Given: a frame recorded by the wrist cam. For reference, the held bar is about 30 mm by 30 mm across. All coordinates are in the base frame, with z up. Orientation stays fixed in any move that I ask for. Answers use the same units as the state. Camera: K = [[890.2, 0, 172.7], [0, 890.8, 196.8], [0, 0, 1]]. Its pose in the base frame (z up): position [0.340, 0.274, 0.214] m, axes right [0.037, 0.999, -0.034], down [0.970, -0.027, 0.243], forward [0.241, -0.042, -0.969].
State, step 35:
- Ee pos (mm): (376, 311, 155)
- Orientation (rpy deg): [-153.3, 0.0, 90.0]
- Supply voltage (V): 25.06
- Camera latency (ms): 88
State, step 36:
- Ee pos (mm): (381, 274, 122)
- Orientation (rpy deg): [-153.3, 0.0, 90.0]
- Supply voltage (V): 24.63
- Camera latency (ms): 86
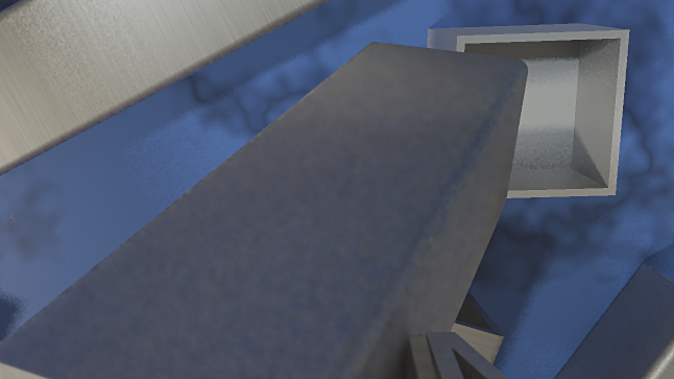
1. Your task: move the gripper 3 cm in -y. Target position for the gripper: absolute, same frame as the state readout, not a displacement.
(381, 244, 122)

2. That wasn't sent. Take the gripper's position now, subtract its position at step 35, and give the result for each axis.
(5, -37, -33)
